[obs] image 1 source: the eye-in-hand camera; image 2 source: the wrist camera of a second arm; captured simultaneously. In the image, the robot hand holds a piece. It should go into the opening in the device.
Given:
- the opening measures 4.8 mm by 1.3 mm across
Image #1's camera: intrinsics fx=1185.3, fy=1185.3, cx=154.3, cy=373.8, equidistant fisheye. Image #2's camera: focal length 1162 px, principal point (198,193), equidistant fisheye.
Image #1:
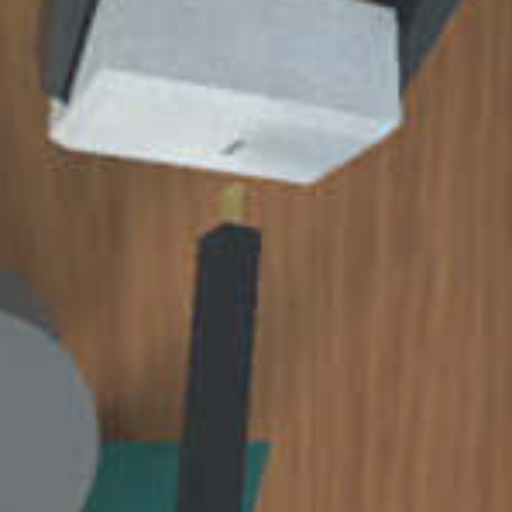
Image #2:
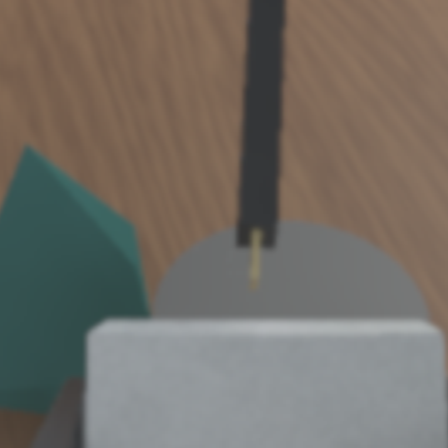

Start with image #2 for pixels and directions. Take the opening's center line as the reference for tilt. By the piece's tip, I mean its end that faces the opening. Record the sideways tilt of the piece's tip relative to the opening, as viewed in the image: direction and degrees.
Left, 3°

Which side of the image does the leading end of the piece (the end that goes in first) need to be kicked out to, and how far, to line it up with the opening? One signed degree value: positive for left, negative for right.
-3°

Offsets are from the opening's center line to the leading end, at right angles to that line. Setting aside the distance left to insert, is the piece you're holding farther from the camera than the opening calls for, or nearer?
Nearer

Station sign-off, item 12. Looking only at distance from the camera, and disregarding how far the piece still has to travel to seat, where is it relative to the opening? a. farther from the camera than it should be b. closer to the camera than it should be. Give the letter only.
b

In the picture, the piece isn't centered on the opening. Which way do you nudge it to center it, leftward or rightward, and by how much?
Leftward, 1 mm

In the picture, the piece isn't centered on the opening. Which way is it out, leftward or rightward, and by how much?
Rightward, 1 mm

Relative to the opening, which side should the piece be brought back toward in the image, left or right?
Left
